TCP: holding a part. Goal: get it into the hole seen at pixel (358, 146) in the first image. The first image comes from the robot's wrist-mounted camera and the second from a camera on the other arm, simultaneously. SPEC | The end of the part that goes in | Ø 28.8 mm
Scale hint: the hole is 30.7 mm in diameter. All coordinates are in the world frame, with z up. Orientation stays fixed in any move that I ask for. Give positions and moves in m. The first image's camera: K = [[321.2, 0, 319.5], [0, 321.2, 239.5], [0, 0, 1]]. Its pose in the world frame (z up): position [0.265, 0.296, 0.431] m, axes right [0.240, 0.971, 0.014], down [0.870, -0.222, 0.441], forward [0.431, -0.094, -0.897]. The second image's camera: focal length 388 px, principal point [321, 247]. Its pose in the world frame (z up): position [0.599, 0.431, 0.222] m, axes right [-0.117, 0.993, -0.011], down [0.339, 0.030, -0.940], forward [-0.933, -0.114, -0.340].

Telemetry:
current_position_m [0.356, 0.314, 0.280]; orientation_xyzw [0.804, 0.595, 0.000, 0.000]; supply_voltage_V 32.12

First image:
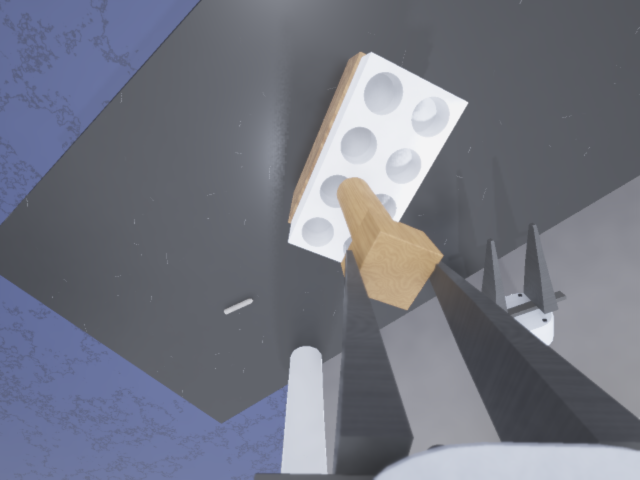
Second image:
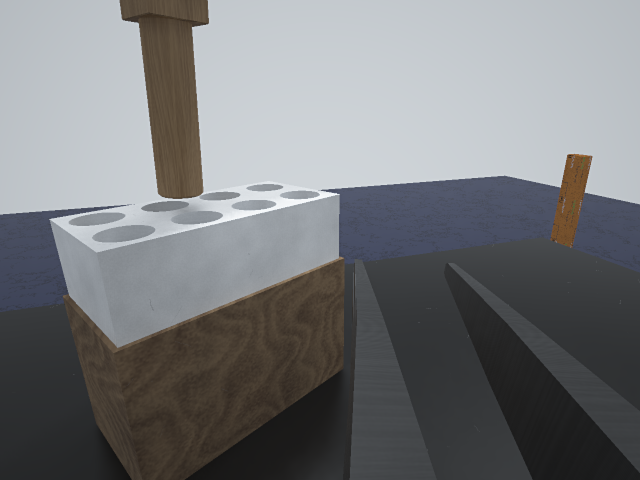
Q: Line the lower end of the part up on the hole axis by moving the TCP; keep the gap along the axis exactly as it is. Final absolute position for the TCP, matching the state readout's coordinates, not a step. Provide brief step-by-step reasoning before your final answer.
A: Now at [0.356, 0.314, 0.280]
Move by [-0.036, 0.013, 0.000]
x: 0.356 - 0.036 = 0.320
y: 0.314 + 0.013 = 0.327
z: 0.280 + 0.000 = 0.280
=> [0.320, 0.327, 0.280]
